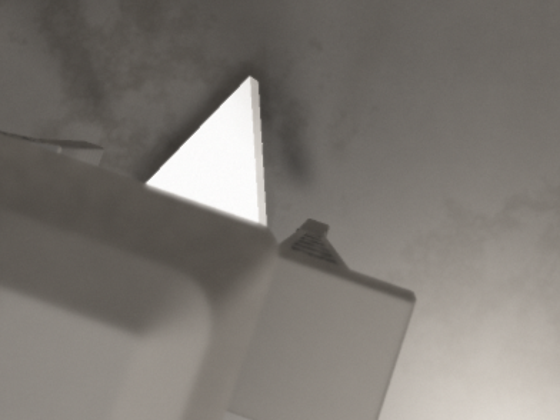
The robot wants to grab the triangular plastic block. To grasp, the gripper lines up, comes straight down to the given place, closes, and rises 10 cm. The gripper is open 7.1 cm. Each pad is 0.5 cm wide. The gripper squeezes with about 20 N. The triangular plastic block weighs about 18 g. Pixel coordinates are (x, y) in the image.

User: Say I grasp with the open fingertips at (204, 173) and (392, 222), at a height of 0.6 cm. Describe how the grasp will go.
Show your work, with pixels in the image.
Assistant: Way in: a finger hits the triangular plastic block at (198, 165).
Answer: A finger hits the triangular plastic block on the way in.
